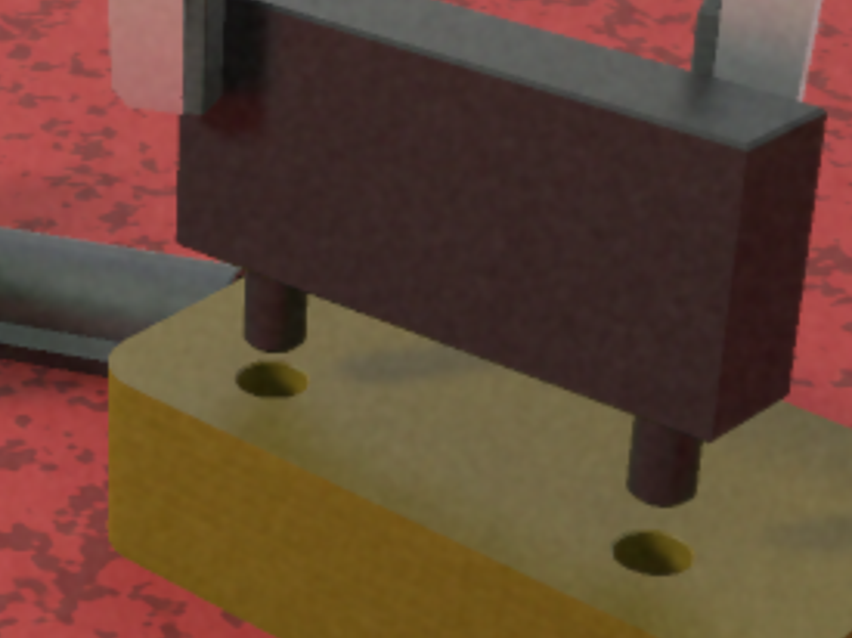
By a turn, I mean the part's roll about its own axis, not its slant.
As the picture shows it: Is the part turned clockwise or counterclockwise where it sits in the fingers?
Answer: clockwise
